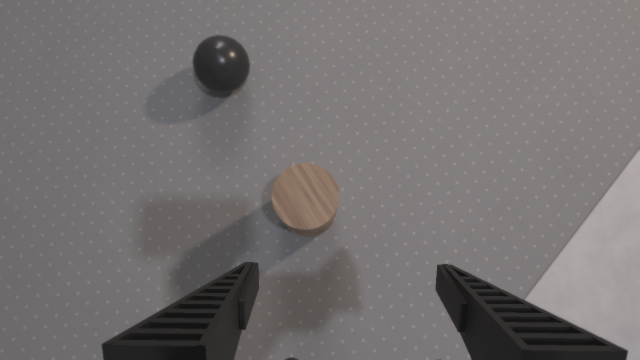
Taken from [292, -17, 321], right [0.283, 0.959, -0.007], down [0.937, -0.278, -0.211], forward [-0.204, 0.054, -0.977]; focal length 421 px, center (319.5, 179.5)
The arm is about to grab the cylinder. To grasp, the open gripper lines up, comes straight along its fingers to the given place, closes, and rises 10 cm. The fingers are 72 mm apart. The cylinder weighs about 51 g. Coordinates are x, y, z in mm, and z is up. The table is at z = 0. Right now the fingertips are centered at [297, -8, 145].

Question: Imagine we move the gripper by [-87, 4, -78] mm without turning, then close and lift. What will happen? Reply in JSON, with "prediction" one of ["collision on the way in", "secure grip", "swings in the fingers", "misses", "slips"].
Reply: {"prediction": "misses"}
